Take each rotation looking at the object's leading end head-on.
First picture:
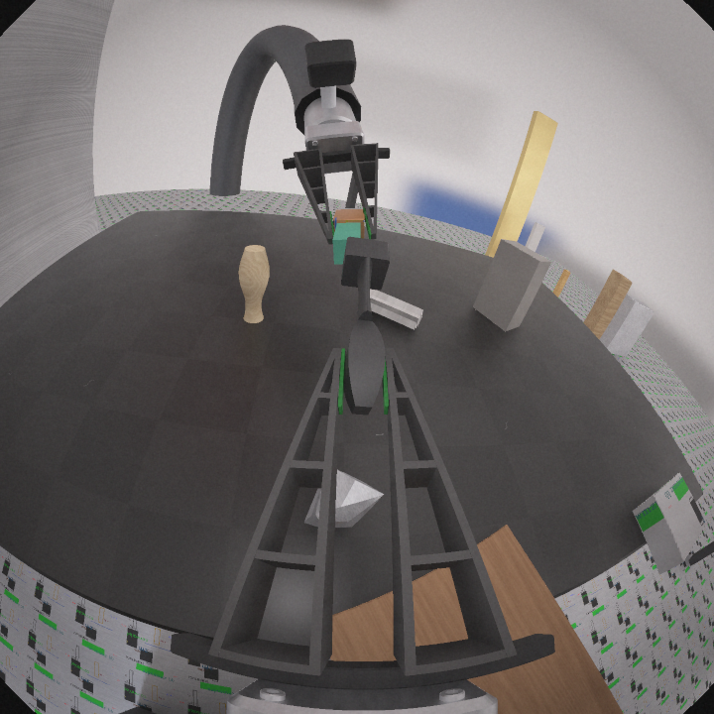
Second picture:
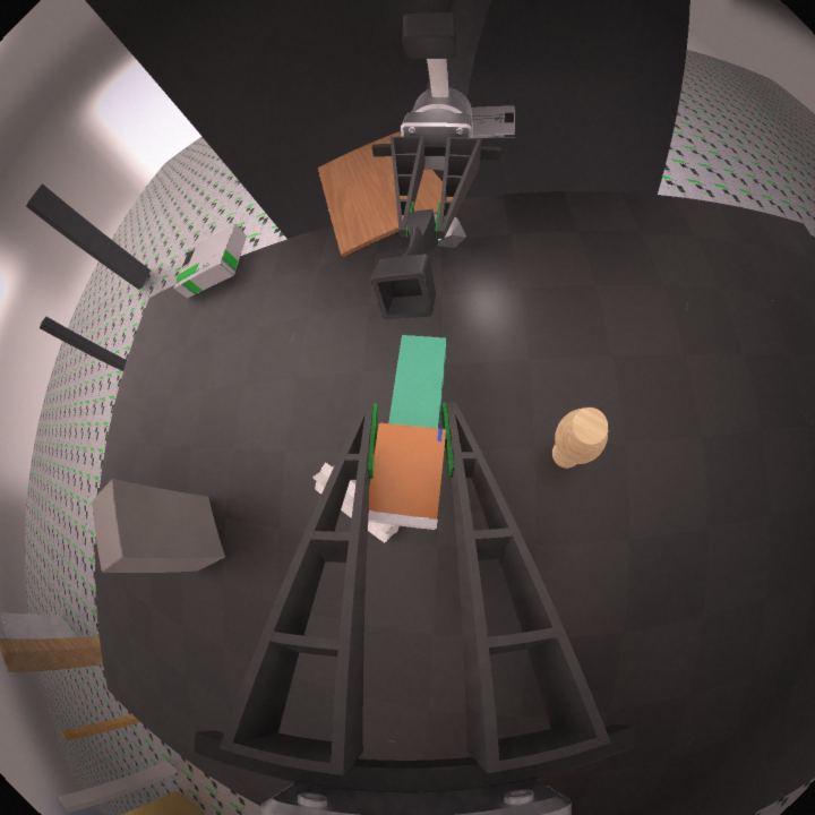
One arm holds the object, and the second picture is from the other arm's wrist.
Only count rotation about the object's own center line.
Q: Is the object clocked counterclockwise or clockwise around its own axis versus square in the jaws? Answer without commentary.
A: Counterclockwise
